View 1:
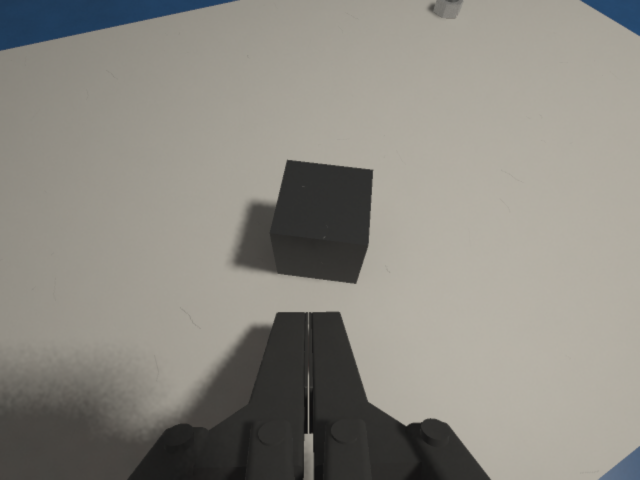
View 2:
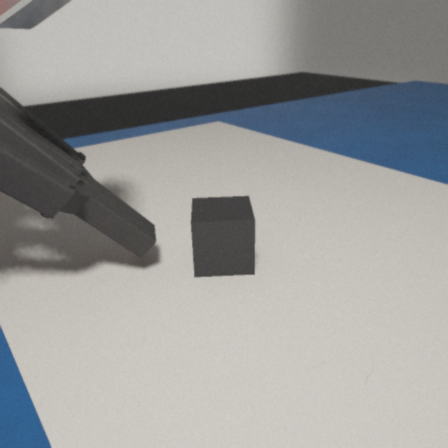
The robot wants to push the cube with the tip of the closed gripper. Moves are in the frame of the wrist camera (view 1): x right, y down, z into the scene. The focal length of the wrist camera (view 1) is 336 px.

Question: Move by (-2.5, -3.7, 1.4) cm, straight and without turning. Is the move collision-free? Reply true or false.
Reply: false
